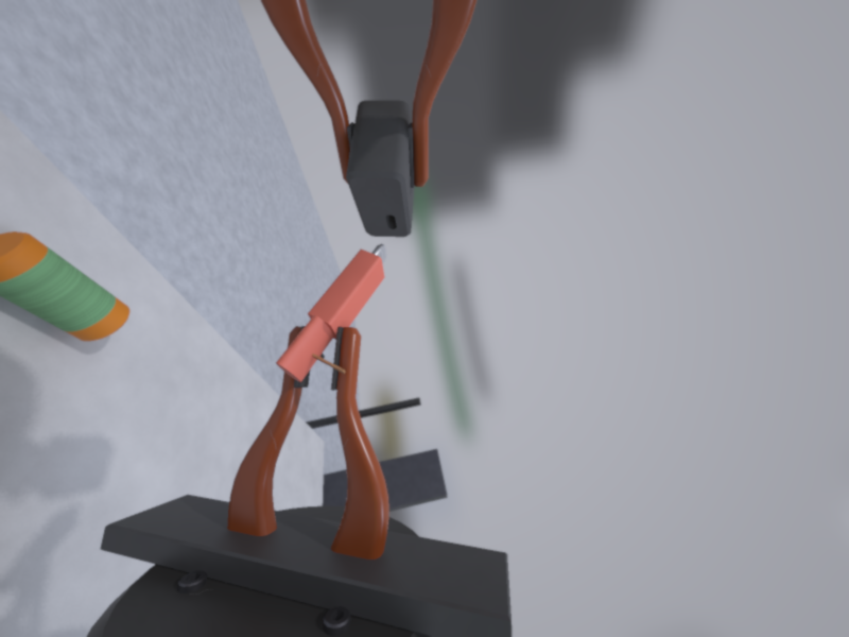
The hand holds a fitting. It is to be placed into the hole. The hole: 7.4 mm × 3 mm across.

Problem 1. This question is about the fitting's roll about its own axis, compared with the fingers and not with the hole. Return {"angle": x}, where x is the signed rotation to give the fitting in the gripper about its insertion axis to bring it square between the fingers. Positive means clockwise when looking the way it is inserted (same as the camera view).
{"angle": -13}

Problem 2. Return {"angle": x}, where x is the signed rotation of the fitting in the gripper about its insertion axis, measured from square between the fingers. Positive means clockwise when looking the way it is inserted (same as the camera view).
{"angle": 13}

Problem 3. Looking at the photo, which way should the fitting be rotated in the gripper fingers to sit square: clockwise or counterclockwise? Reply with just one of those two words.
counterclockwise

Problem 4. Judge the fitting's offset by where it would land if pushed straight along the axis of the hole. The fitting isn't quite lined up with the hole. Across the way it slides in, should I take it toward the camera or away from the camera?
toward

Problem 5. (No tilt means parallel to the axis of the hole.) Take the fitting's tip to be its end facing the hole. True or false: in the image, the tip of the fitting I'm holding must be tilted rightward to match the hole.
False

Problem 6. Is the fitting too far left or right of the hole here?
left

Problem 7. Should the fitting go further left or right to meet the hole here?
right

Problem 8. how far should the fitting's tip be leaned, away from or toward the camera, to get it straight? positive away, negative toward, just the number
-7°

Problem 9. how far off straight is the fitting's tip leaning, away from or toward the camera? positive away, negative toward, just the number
+7°
